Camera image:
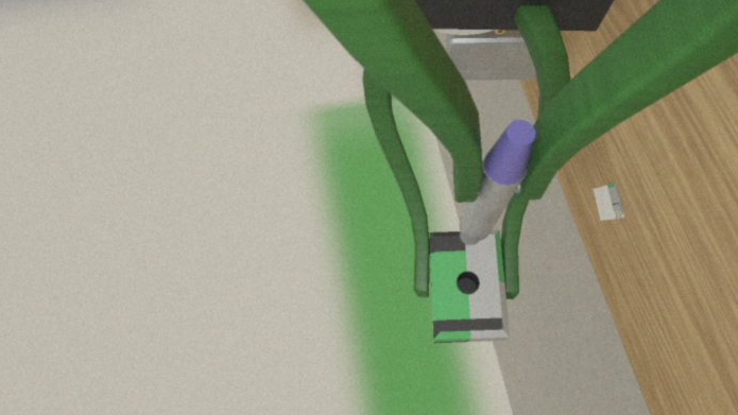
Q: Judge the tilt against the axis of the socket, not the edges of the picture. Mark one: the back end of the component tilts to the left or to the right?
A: right
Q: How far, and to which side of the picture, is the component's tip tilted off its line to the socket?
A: 4° to the left
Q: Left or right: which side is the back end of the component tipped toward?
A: Right
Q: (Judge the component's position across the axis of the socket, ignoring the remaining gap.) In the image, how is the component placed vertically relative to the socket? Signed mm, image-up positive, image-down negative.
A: +13.3 mm
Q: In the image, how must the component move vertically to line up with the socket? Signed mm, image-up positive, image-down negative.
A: -13.3 mm
